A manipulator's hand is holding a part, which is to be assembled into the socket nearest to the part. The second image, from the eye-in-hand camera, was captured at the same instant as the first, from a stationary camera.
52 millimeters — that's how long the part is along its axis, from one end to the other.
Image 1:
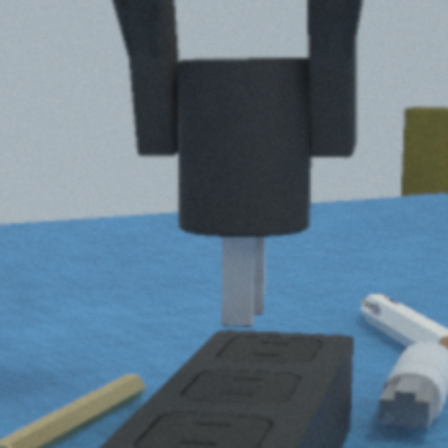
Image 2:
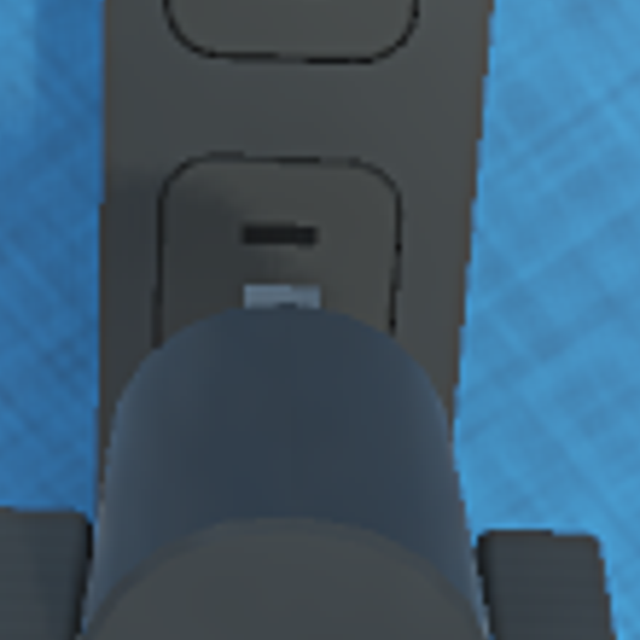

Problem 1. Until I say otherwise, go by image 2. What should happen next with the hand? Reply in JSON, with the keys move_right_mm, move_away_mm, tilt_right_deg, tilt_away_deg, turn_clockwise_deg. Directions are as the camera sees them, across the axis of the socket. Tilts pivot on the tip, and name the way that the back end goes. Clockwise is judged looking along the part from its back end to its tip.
{"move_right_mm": 0.0, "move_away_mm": 0.2, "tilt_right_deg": 0, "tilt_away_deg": 0, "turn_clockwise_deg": 0}
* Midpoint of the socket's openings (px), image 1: [242, 386]
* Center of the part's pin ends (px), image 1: [243, 320]
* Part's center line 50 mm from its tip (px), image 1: [246, 70]
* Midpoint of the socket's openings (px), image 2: [275, 298]
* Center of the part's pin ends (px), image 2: [277, 360]
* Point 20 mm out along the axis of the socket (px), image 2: [277, 392]
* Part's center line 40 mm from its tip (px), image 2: [281, 609]
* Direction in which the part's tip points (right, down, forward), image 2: [0.04, -0.39, 0.92]
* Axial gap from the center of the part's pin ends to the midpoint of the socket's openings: 14.0 mm
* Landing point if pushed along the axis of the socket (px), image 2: [275, 297]
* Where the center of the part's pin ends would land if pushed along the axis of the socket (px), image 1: [242, 385]
